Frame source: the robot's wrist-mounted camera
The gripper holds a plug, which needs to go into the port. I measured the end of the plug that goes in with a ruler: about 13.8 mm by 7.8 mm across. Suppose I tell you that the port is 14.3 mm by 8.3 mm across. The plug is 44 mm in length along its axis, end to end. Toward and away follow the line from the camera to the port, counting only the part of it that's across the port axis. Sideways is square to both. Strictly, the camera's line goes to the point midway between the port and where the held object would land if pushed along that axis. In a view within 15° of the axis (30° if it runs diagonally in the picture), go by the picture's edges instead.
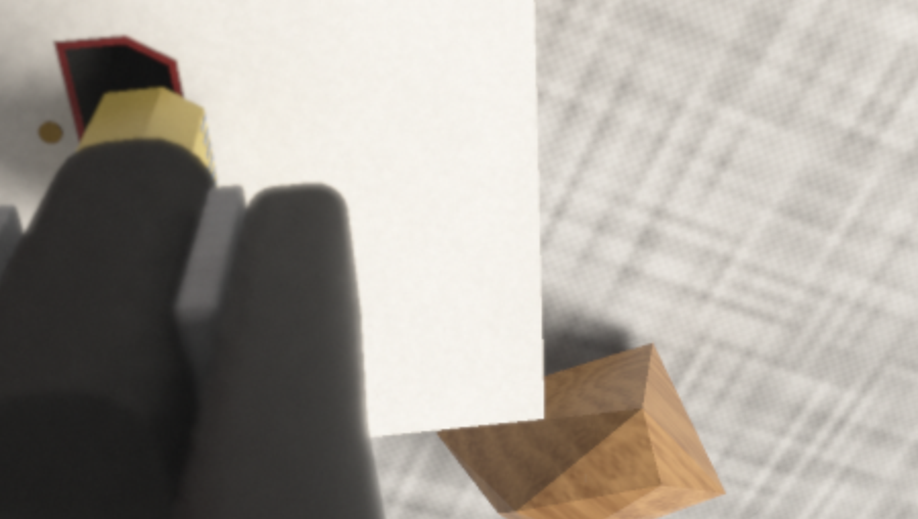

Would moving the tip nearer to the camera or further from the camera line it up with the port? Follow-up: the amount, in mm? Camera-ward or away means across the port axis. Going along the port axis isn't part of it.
1.4 mm nearer
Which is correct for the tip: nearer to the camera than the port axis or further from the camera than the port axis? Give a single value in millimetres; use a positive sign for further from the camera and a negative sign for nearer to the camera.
1.4
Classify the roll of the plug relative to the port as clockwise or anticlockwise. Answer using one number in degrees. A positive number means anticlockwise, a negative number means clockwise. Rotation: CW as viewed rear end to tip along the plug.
0
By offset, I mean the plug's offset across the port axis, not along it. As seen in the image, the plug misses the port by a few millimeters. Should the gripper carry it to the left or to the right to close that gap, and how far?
To the left, 4.0 mm
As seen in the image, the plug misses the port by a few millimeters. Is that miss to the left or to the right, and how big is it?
To the right, 4.0 mm
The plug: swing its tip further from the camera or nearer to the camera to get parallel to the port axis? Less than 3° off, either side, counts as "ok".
ok
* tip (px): (169, 163)
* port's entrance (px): (132, 124)
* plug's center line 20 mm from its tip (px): (135, 275)
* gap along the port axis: 1.7 mm
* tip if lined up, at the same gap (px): (128, 131)
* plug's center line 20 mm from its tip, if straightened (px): (128, 281)
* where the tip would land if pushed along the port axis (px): (171, 155)
